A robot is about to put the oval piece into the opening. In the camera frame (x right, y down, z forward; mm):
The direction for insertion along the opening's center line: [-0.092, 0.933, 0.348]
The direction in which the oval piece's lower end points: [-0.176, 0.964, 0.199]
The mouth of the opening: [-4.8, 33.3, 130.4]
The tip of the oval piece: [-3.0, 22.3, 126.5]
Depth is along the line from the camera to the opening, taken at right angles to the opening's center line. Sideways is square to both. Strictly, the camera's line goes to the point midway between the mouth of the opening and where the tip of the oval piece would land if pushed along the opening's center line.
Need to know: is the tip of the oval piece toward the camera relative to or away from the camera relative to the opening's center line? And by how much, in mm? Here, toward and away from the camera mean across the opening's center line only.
Away, 0.2 mm
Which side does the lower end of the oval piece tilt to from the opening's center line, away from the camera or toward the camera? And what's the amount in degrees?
Toward, 9°
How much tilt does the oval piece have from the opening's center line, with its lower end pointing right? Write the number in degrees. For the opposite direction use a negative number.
-5
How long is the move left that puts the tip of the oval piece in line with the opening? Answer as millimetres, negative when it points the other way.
+0.7
